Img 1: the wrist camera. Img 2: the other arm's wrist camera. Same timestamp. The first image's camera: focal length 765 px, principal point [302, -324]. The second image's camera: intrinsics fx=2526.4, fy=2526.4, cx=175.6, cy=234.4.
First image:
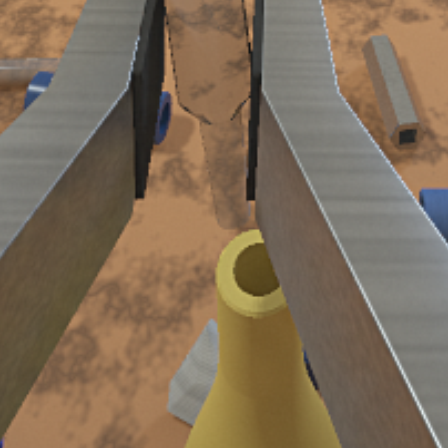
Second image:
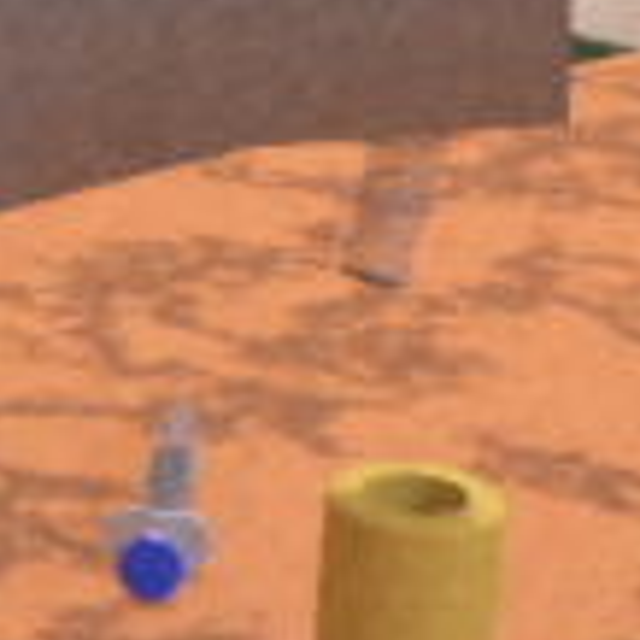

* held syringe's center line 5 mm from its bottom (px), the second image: [388, 211]
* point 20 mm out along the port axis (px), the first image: [258, 160]
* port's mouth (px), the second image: [415, 493]
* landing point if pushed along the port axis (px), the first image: [235, 296]
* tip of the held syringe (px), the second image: [370, 279]
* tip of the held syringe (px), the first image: [233, 215]
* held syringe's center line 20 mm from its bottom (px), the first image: [214, 78]
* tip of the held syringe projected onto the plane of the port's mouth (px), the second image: [355, 475]
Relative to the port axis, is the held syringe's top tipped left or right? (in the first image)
left
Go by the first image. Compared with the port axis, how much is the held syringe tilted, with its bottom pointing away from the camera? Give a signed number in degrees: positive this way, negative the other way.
-12
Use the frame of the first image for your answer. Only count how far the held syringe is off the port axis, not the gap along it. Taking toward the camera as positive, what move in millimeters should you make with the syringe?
-3.7 mm
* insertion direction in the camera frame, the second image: [-0.05, 0.96, 0.28]
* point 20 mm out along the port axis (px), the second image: [439, 224]
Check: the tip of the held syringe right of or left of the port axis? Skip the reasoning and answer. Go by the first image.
left
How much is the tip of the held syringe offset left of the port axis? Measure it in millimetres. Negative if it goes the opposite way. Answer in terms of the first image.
3.6
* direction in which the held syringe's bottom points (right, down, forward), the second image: [-0.24, 0.96, 0.14]
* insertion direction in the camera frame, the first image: [0.00, 0.96, 0.27]
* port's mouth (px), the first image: [259, 268]
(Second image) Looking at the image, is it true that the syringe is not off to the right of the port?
Yes
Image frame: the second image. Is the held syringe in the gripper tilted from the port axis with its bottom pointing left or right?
left
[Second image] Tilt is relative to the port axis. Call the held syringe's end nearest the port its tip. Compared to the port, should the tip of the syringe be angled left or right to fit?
Right.
